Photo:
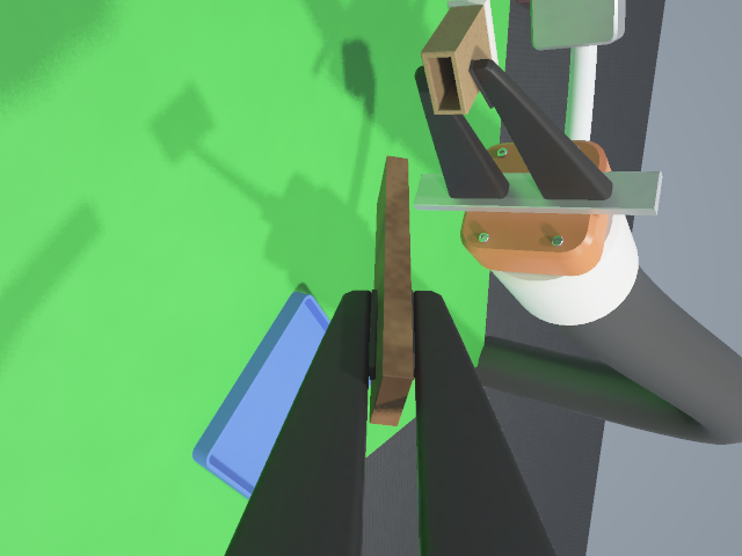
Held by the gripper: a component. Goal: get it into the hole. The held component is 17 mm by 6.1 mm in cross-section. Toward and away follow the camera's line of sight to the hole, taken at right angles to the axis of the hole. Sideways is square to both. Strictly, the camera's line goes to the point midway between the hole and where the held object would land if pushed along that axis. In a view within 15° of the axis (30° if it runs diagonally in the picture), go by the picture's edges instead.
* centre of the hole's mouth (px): (444, 84)
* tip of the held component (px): (392, 181)
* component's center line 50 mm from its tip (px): (391, 309)
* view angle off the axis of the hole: 37°
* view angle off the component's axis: 36°
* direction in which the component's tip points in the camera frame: [0.03, -0.70, 0.72]
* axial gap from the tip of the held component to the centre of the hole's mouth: 48 mm
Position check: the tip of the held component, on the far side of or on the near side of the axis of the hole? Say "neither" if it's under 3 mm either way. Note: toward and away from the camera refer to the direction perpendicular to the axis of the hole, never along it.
neither
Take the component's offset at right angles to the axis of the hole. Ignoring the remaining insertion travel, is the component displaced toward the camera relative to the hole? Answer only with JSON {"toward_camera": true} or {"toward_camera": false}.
{"toward_camera": false}
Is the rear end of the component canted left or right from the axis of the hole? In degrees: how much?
right, 17°
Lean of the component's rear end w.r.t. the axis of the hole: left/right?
right
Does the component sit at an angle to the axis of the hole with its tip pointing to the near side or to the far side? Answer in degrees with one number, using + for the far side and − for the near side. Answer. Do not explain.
14
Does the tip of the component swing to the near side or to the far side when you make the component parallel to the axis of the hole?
near side
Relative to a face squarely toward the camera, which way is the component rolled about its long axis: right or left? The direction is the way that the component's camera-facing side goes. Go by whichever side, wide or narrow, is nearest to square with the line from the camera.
right
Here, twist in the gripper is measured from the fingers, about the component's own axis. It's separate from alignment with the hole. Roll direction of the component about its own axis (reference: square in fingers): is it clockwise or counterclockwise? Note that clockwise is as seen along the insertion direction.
clockwise
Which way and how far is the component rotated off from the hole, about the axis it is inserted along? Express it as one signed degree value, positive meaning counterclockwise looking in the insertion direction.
-24°
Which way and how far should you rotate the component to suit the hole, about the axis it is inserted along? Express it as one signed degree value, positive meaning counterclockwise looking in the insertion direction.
+24°
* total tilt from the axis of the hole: 22°
